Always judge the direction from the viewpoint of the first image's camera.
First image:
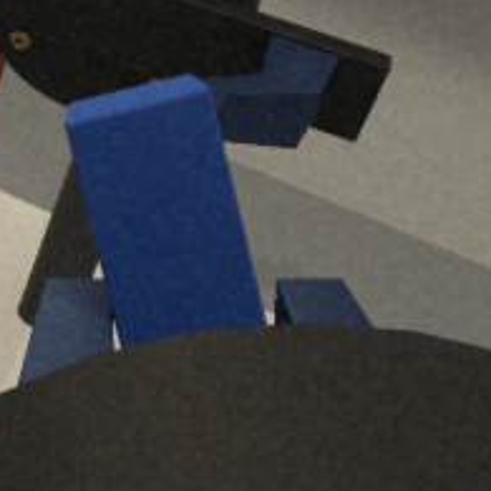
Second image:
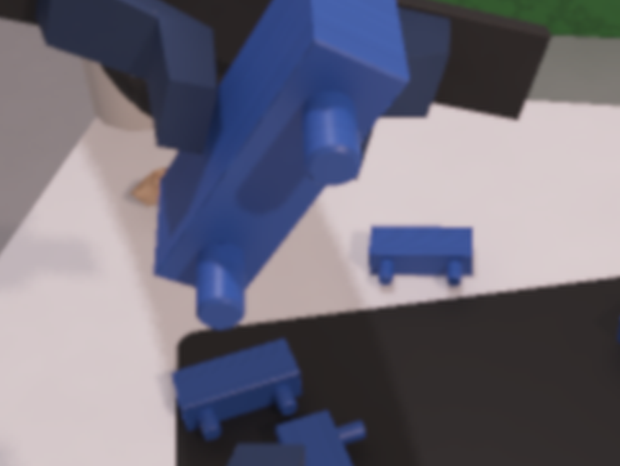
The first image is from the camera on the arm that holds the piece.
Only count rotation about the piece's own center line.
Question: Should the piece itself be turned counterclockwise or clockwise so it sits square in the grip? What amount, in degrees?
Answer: clockwise, 14.0°
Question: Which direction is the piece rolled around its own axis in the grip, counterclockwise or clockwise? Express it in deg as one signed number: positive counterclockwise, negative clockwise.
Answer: 14.0
